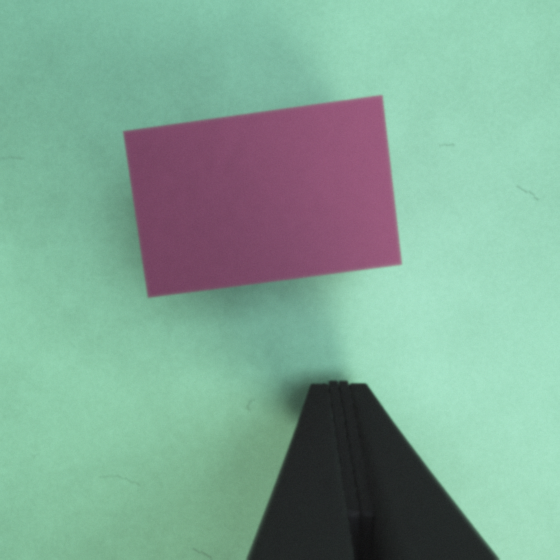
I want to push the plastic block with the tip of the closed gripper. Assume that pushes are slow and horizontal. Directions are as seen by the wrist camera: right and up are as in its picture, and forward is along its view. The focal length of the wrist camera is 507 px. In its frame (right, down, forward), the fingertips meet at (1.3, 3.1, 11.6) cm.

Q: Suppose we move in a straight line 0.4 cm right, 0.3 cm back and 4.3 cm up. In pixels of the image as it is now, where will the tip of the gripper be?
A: (358, 225)

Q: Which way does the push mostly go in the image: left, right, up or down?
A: up

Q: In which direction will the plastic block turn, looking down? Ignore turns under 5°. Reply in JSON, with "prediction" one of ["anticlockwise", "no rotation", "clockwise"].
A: {"prediction": "anticlockwise"}
